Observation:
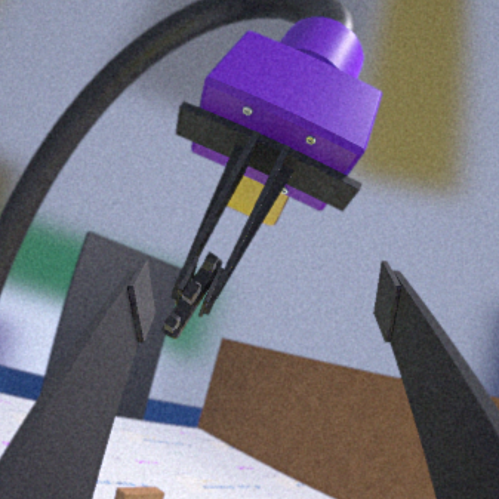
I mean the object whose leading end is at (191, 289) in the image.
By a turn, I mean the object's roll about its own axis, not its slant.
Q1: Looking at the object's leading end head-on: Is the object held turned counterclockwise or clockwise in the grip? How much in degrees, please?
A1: clockwise, 7°

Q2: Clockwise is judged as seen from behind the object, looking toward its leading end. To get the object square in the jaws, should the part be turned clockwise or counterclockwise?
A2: clockwise
